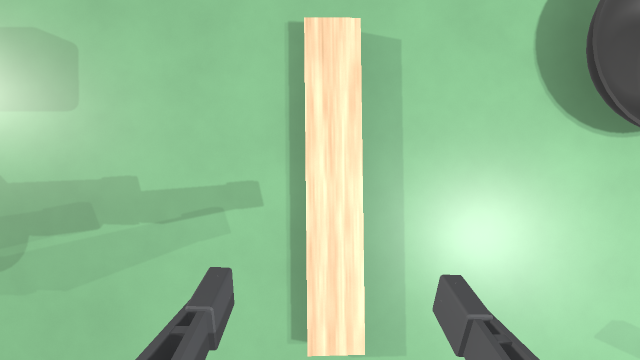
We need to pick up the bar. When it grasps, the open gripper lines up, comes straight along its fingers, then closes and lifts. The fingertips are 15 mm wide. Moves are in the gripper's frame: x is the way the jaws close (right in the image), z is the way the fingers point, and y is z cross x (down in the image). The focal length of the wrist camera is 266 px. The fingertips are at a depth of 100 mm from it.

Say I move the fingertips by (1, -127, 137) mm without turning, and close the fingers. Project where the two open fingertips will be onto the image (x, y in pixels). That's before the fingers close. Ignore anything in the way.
(282, 2) and (389, 8)

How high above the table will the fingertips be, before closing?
37 mm

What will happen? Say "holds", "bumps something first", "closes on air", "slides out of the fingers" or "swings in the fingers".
closes on air
